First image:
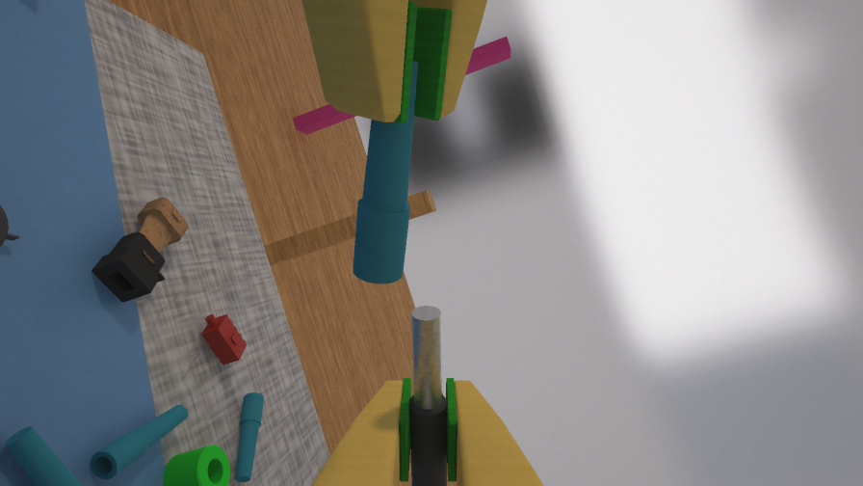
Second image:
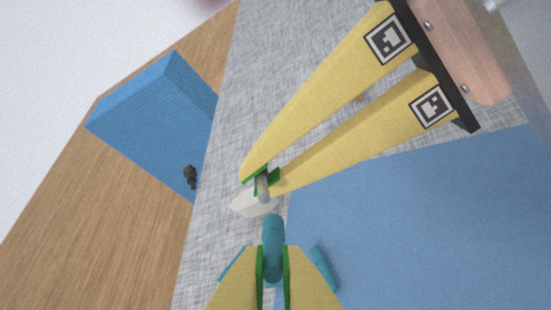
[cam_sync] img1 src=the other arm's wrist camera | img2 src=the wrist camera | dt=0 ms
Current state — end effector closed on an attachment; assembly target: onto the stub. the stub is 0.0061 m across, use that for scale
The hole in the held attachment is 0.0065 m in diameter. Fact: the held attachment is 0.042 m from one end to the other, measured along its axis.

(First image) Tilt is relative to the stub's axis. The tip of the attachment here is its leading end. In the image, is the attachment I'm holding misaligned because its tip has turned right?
No
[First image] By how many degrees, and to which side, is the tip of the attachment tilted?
7.9° to the left
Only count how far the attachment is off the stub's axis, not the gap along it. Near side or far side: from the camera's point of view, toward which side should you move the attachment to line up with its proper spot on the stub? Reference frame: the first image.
Near side
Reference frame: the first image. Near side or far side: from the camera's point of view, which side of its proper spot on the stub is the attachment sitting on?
Far side
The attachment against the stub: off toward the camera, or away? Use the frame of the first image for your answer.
away
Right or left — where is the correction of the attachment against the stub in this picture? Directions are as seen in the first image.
Right
